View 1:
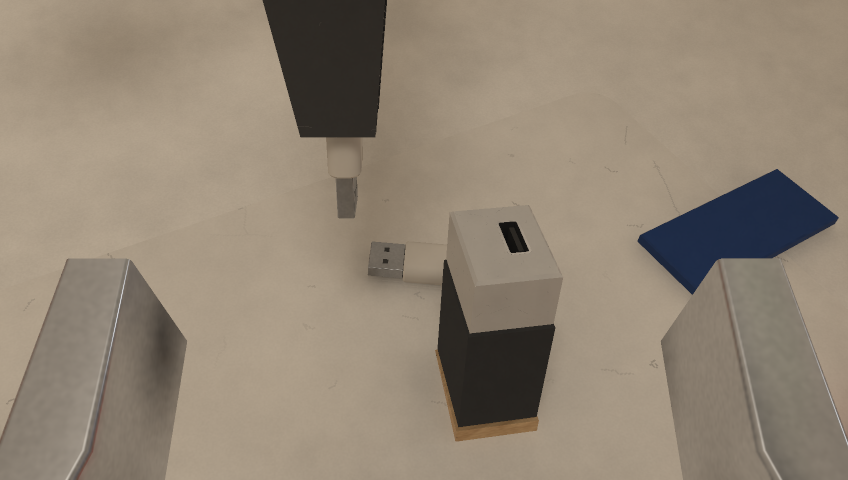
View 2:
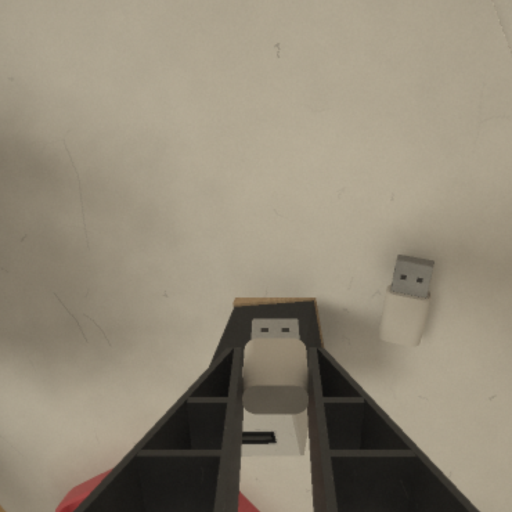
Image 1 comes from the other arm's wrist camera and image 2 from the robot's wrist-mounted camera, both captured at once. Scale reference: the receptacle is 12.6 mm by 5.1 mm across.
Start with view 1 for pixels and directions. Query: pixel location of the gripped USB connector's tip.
(348, 207)
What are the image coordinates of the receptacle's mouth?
(513, 236)
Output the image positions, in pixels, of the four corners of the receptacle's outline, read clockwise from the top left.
(497, 222), (516, 221), (529, 251), (510, 253)
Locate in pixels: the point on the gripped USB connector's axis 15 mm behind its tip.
(345, 155)
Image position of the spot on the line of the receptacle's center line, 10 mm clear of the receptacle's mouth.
(517, 206)
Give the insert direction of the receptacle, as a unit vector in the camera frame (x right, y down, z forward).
[-0.04, 0.76, 0.64]
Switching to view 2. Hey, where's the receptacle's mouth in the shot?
(255, 437)
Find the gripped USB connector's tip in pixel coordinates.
(275, 326)
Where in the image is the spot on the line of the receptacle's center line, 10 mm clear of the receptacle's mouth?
(249, 461)
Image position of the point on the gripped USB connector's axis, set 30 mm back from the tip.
(275, 396)
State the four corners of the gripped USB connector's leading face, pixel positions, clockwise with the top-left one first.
(252, 318), (298, 318), (297, 333), (252, 333)
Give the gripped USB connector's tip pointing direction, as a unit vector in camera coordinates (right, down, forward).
[0.02, -0.53, 0.85]
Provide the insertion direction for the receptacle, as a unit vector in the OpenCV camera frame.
[0.18, -0.55, 0.82]
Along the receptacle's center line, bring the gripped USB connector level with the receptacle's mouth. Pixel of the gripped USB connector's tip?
(277, 319)
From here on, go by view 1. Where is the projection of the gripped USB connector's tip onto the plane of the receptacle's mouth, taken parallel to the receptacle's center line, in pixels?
(348, 216)
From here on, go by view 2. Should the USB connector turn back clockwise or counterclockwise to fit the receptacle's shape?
counterclockwise
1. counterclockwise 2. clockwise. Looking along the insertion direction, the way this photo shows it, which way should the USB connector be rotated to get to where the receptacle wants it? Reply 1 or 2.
1
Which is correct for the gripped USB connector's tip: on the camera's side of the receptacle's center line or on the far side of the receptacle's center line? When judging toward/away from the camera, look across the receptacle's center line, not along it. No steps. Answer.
camera's side
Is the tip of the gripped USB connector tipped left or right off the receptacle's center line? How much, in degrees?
left, 8.7 deg
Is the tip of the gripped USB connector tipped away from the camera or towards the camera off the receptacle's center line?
away
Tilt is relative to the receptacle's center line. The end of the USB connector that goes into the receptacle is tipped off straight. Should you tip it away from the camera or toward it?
toward
